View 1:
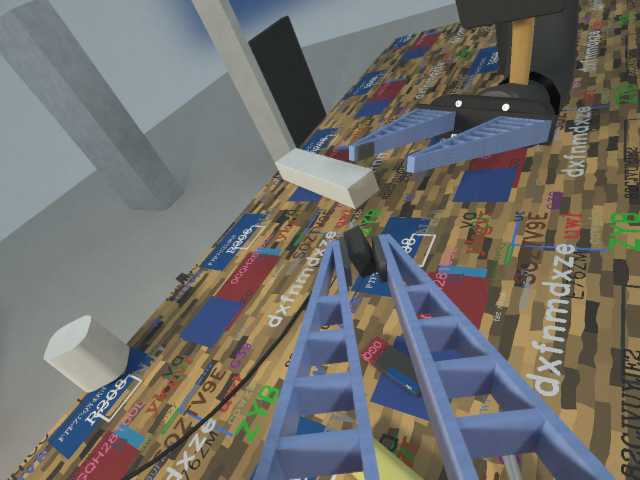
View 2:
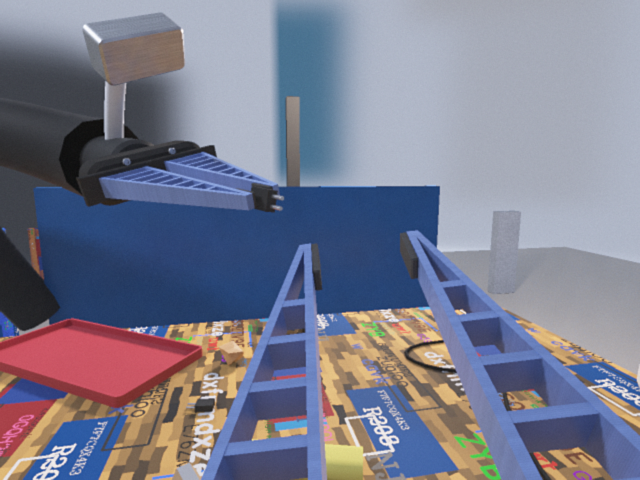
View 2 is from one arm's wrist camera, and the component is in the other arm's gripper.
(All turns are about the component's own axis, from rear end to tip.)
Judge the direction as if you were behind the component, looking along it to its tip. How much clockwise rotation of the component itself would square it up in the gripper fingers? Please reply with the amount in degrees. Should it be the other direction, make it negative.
22
